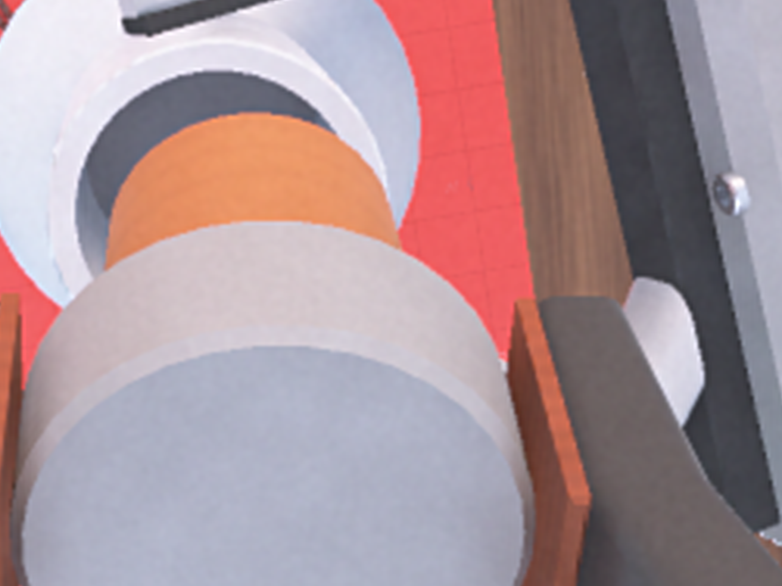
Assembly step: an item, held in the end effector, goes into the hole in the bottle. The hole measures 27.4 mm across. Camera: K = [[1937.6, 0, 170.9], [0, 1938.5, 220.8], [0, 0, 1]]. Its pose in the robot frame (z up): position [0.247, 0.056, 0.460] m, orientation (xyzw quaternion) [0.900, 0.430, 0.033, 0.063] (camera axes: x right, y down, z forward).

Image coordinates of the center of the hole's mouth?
(217, 212)
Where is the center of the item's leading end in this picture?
(251, 238)
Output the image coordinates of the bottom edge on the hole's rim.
(216, 350)
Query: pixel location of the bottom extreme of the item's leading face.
(248, 353)
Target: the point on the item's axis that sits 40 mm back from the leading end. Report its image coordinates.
(272, 538)
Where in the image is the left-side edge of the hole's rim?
(75, 212)
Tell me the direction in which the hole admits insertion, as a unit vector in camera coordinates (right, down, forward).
[-0.02, -0.18, 0.98]
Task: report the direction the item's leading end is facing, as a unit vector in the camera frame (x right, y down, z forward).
[0.00, -0.53, 0.85]
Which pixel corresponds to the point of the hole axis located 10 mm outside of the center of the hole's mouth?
(222, 231)
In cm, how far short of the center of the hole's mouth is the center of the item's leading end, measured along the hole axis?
Hard to tell from nearly end-on: probably 0 to 1.7 cm. A side view would help.
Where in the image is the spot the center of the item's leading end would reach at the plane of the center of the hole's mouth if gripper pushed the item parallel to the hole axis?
(242, 211)
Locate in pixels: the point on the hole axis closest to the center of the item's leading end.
(223, 238)
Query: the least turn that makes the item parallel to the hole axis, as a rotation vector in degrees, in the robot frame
[-14, -16, 0]
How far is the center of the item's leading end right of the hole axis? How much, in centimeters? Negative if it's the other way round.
+0.2
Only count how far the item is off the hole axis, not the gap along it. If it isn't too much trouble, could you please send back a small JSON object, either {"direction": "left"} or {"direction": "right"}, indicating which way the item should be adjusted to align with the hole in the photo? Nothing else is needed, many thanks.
{"direction": "left"}
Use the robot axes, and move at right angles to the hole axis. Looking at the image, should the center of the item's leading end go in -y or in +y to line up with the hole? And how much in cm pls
-y, 0.2 cm
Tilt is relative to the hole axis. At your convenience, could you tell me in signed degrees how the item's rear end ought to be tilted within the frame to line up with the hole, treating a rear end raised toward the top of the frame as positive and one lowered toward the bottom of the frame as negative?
+22°
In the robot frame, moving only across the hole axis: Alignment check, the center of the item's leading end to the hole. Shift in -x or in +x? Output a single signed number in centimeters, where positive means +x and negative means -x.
-0.2
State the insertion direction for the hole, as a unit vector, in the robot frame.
[-0.04, 0.01, -1.00]
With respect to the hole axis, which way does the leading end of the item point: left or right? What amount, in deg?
right, 1°
